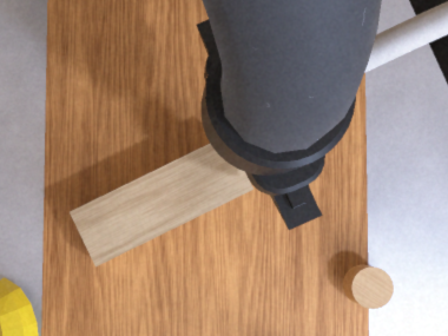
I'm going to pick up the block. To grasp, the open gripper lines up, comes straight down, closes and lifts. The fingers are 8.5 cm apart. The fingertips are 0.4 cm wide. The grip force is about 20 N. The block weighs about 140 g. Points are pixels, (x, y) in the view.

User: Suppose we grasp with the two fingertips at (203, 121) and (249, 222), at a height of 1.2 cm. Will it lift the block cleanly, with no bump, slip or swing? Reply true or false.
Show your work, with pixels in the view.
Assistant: Way in: clear.
The fingers overlap it by 3.0 cm from their tips.
Width at the pads: 4.3 cm
Once gripped, the pads press on it head-on.
Weight: about 140 g
Center of mass: (161, 201), 5.5 cm horizontally from the middle of where it's gripped
The pads can hold that.
Answer: true
